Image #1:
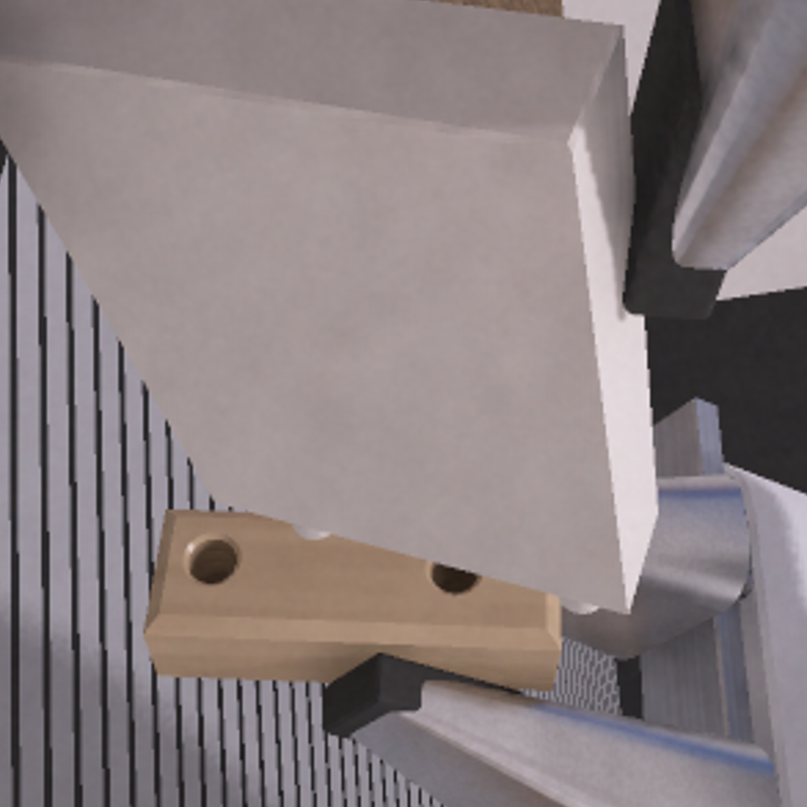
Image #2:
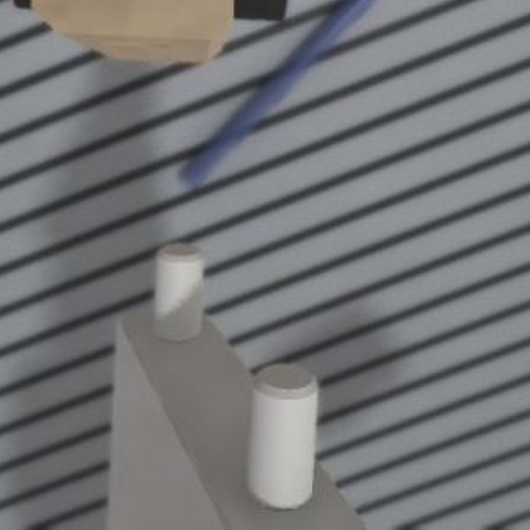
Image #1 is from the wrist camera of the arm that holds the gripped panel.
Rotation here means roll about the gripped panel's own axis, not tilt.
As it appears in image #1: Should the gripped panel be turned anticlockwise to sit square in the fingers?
yes
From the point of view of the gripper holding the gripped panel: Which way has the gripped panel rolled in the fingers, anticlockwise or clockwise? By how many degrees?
clockwise, 18.3°
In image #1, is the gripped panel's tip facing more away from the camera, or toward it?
away
